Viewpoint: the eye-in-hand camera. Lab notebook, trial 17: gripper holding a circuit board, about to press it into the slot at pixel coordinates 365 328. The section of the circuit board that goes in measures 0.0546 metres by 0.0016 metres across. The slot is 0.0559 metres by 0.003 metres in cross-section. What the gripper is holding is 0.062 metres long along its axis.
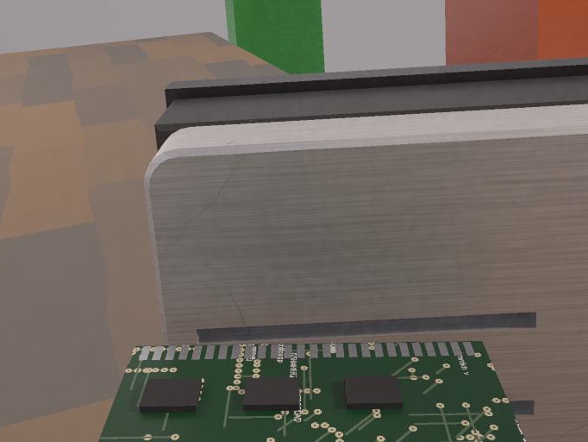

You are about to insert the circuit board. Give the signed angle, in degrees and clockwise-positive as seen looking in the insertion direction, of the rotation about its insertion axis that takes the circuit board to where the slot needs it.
-3°

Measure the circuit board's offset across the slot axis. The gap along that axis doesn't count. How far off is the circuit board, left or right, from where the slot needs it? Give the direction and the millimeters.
9.3 mm left

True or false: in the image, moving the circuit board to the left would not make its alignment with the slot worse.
False

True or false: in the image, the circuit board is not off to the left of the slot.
False
